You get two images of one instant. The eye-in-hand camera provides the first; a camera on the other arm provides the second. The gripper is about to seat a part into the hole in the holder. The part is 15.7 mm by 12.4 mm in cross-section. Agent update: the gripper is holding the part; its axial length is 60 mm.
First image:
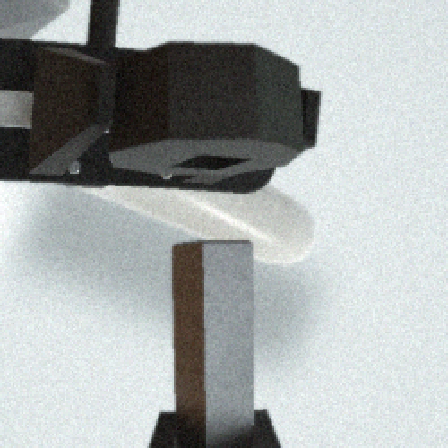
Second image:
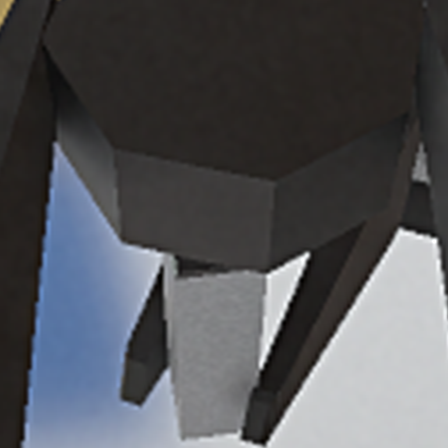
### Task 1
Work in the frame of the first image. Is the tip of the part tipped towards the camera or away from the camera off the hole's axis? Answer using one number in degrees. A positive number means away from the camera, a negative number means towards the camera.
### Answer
0
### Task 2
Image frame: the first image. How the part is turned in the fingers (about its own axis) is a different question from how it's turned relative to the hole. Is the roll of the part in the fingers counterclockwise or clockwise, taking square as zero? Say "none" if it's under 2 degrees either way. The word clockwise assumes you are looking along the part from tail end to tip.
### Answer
Clockwise
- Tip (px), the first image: (211, 241)
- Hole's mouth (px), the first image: (210, 163)
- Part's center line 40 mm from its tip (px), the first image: (213, 416)
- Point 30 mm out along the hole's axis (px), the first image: (212, 294)
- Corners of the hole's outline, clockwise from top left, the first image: (168, 167), (201, 154), (253, 159), (217, 170)
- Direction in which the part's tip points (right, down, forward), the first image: [-0.02, -1.00, -0.03]
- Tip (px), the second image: (211, 222)
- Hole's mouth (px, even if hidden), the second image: (212, 147)
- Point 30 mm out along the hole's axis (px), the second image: (210, 265)
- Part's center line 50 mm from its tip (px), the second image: (210, 374)
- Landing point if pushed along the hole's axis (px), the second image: (212, 146)
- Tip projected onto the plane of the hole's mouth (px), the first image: (209, 163)
